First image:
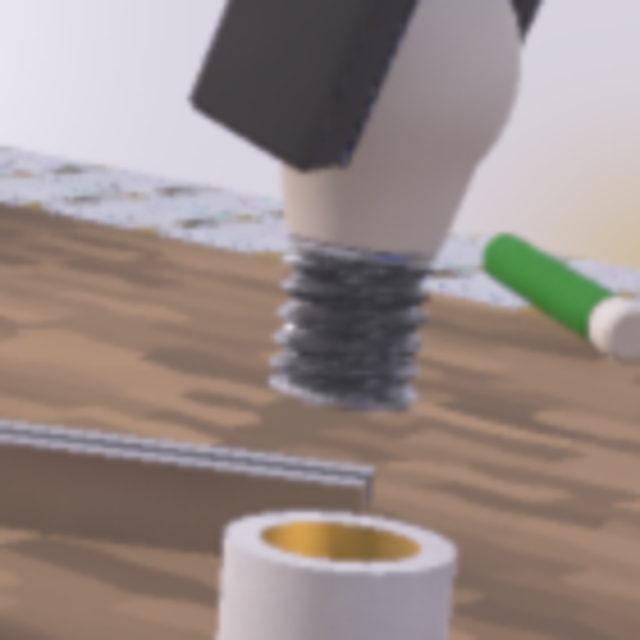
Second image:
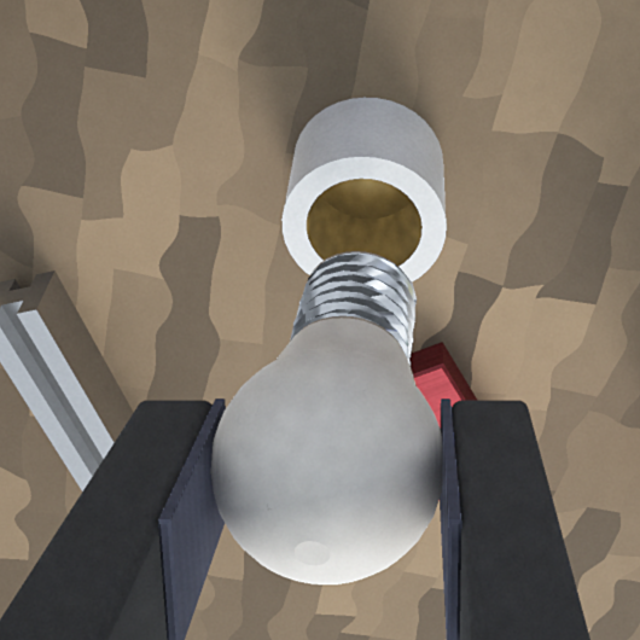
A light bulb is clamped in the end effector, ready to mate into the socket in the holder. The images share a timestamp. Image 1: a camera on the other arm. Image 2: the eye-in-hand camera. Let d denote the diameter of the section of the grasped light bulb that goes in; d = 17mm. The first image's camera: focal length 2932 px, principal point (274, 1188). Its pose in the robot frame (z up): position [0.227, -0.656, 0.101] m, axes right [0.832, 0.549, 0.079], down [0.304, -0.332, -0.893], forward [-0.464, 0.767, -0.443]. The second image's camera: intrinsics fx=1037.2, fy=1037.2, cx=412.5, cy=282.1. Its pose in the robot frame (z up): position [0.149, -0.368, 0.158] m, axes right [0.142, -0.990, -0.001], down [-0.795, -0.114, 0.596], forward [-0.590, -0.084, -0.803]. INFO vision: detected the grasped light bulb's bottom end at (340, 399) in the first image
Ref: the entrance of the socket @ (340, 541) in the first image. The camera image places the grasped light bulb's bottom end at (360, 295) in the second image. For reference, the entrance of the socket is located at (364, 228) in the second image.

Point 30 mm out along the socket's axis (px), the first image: (365, 267)
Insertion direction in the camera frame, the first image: [-0.08, 0.89, 0.44]
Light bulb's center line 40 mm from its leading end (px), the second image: (323, 493)
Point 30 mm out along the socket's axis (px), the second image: (355, 350)
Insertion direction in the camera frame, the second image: [0.00, -0.60, 0.80]
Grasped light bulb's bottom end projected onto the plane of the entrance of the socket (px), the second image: (364, 236)
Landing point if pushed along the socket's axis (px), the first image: (328, 539)
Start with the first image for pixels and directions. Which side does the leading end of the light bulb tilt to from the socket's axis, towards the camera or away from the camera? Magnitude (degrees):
Towards, 2.6 degrees
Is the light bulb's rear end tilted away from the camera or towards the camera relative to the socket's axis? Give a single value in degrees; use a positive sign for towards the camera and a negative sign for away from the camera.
-2.6
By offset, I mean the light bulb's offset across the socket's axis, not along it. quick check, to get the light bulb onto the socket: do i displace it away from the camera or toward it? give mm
toward the camera, 0.6 mm
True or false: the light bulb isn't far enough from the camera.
False
